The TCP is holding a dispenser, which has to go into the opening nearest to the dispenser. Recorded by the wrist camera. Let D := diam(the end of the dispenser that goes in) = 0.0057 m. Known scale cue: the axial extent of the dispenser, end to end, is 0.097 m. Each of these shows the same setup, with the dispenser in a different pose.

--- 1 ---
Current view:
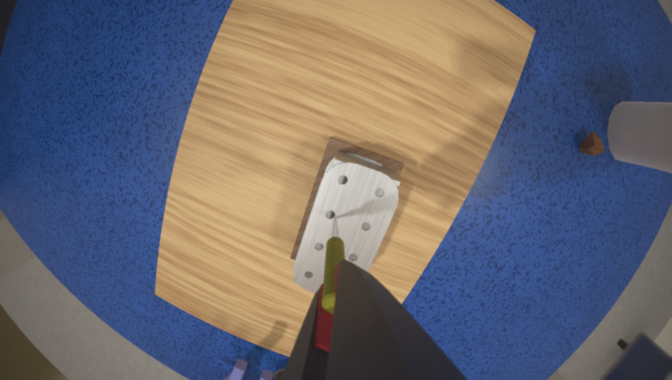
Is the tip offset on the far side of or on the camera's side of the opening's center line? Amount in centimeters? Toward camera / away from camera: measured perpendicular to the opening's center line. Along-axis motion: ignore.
Far side, 0.2 cm

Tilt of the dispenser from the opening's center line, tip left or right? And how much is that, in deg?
Left, 2°

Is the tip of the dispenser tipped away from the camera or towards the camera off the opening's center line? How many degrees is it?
Away, 3°

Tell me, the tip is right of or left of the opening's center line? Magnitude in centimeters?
Right, 0.4 cm
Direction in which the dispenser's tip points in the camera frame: [0.00, -0.21, 0.98]

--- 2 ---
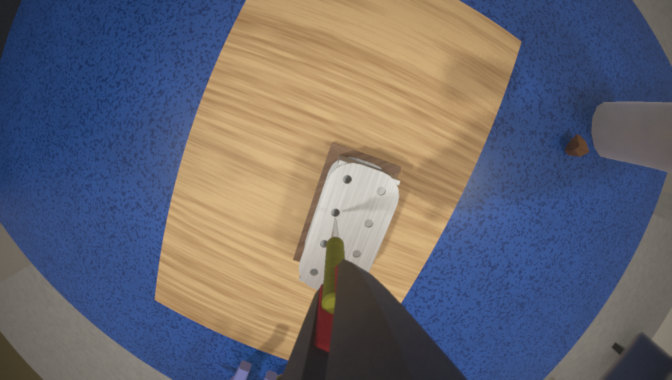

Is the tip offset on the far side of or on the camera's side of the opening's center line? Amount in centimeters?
0.0 cm

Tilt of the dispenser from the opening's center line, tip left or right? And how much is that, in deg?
0°

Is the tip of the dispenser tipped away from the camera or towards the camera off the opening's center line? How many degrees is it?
0°

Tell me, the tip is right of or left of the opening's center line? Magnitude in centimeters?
0.0 cm
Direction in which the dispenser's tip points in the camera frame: [0.00, -0.21, 0.98]

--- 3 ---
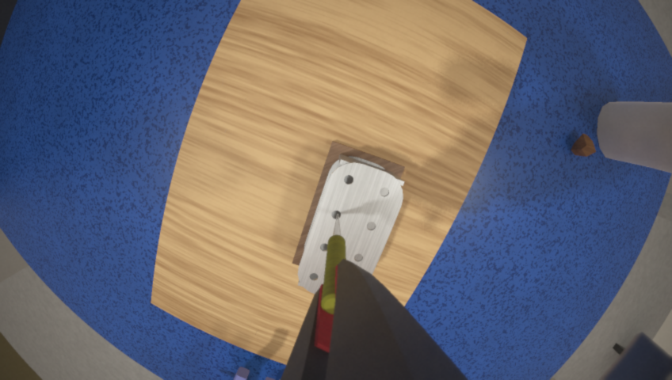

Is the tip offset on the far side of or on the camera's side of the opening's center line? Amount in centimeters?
Camera's side, 0.1 cm

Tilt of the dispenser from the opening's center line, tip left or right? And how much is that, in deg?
Right, 1°

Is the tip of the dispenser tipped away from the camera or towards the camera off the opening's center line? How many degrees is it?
Towards, 2°

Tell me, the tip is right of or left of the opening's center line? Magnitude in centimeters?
Right, 0.1 cm
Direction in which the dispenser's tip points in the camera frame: [0.02, -0.24, 0.97]

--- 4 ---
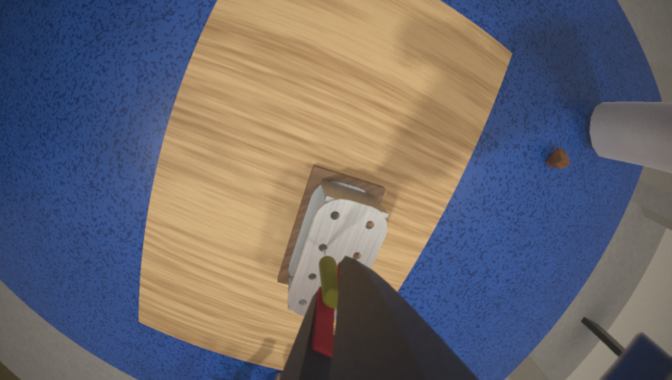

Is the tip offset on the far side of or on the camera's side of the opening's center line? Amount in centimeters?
0.0 cm

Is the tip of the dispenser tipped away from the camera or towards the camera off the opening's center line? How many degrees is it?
Away, 20°

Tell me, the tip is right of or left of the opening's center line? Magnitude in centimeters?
0.0 cm
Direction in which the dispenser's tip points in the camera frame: [-0.08, 0.05, 1.00]

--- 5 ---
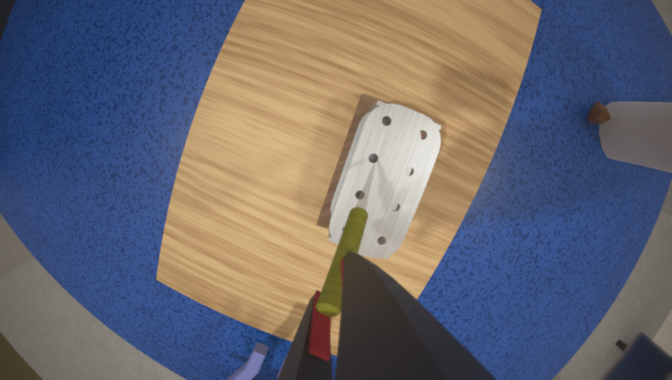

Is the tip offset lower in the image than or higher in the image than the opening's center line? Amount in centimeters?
Lower, 0.3 cm

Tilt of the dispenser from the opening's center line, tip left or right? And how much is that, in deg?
Right, 15°

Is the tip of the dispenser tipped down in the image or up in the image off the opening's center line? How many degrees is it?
Up, 25°

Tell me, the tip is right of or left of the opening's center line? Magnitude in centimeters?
Left, 0.1 cm
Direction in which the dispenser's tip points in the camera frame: [0.27, -0.60, 0.76]

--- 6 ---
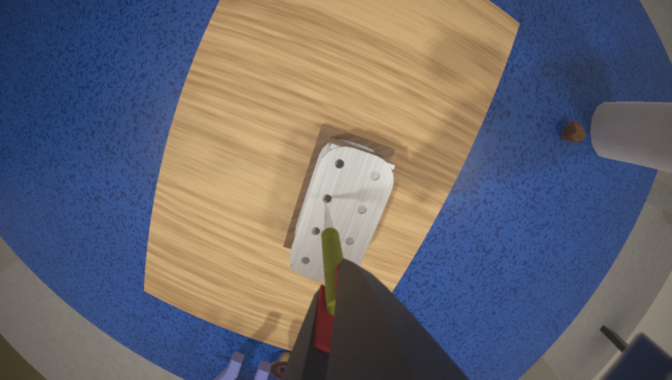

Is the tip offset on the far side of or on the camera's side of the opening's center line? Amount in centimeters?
Camera's side, 0.1 cm

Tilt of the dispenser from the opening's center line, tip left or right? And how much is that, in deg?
Left, 2°

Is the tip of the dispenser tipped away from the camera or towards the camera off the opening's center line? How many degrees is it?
Towards, 4°

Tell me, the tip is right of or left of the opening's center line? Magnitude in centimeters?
Left, 0.1 cm
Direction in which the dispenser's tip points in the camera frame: [-0.08, -0.35, 0.93]

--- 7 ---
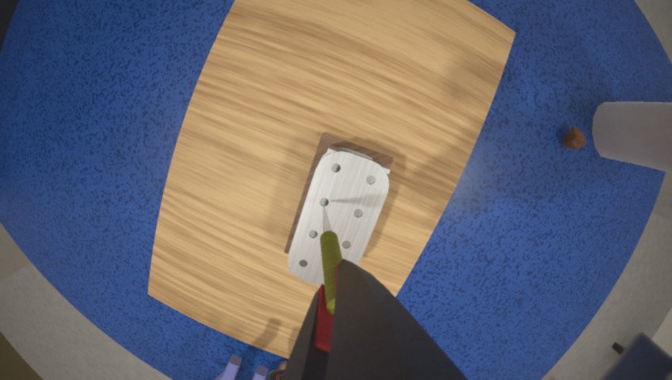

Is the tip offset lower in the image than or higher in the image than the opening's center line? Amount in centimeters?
0.0 cm

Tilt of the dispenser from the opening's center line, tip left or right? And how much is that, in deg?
Left, 5°

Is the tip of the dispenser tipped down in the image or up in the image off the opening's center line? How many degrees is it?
Up, 6°

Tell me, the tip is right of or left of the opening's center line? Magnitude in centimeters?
0.0 cm
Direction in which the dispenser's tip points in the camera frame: [-0.10, -0.30, 0.95]

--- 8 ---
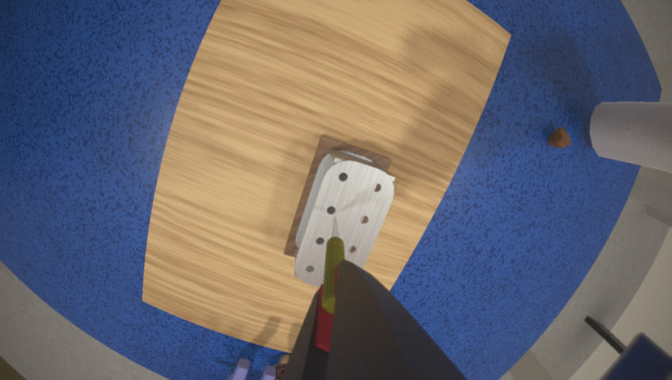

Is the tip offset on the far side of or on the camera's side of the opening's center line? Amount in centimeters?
Far side, 0.2 cm

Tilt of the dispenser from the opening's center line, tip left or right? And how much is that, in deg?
Right, 5°

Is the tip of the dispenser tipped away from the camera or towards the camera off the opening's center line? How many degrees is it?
Away, 6°

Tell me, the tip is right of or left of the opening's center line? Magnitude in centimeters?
Right, 0.1 cm
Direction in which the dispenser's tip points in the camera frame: [0.00, -0.21, 0.98]
